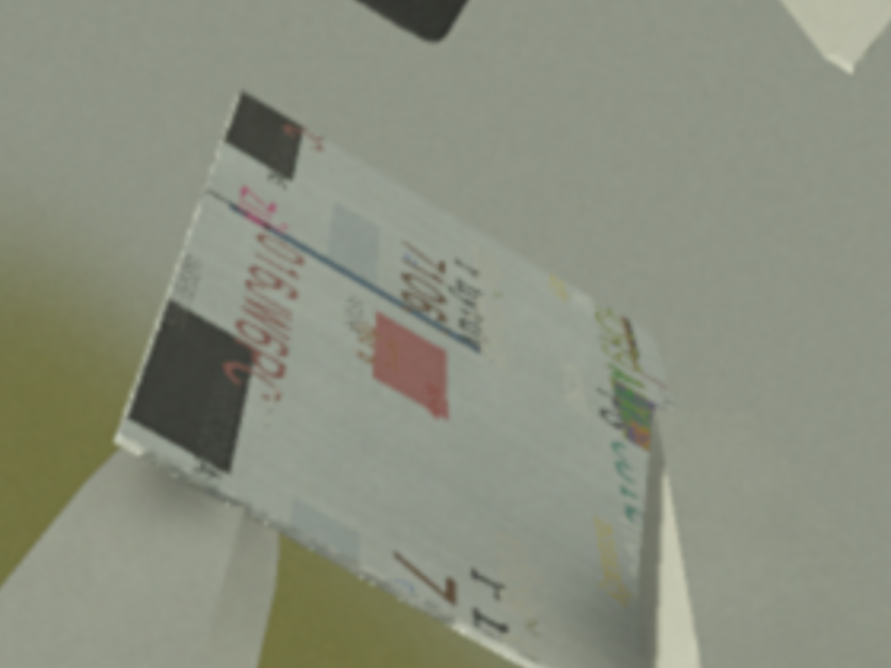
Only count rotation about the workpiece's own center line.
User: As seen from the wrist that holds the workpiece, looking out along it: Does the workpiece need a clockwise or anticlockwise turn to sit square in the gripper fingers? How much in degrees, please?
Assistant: 30 degrees anticlockwise
